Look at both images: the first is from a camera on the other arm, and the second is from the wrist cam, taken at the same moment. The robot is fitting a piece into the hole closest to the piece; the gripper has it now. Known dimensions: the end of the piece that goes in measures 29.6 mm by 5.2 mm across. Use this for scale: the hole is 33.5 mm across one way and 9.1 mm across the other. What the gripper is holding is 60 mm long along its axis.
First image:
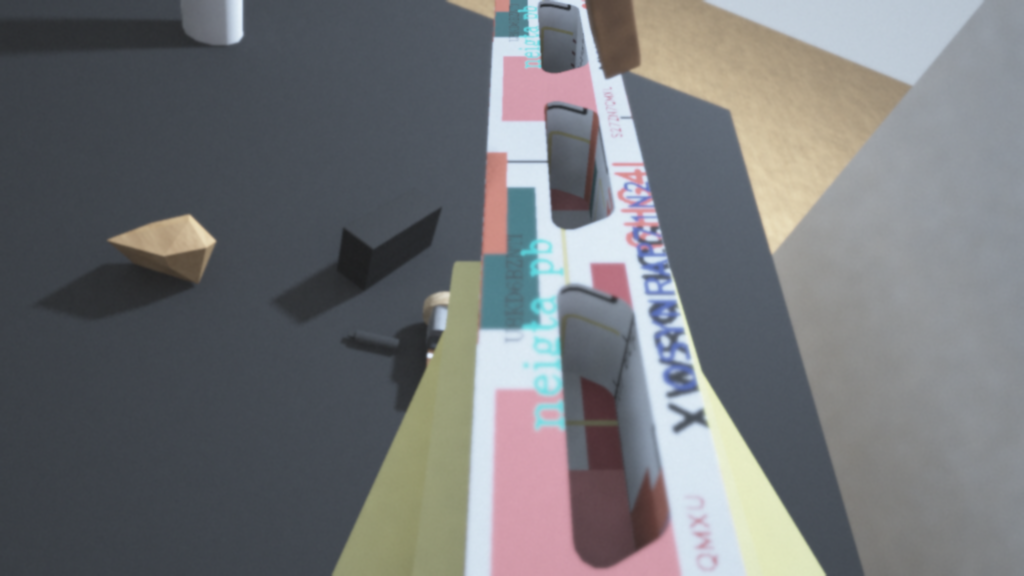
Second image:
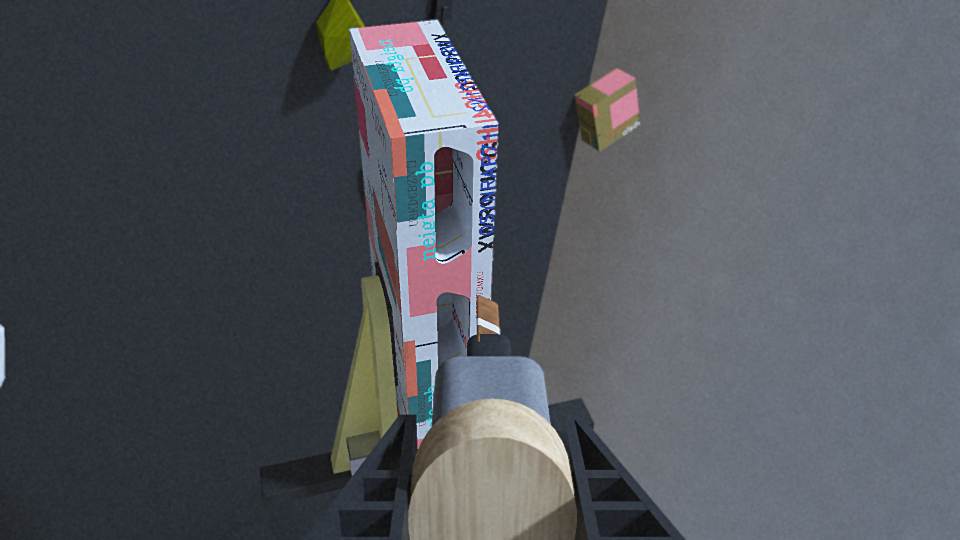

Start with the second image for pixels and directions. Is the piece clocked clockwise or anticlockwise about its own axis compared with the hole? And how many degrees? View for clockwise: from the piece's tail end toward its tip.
Clockwise, 1°
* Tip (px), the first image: (614, 50)
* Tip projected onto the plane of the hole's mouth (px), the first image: (604, 126)
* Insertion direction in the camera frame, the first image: [0.00, 0.68, 0.74]
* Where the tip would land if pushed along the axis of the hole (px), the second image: (473, 309)
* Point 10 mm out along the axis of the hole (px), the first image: (582, 97)
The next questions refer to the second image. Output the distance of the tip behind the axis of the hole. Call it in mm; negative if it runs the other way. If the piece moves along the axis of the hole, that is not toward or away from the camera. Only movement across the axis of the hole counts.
-7.2
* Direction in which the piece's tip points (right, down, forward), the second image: [0.00, -0.46, 0.89]
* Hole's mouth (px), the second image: (453, 336)
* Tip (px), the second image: (486, 343)
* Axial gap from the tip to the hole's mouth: 12.6 mm
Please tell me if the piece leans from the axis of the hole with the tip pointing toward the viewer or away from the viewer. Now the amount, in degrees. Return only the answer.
Away, 18°
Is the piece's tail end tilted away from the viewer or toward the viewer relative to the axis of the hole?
Toward
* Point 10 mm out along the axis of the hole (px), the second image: (463, 363)
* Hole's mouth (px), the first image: (576, 157)
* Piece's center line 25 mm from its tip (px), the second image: (488, 405)
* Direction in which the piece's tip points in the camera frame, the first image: [0.27, 0.81, 0.53]
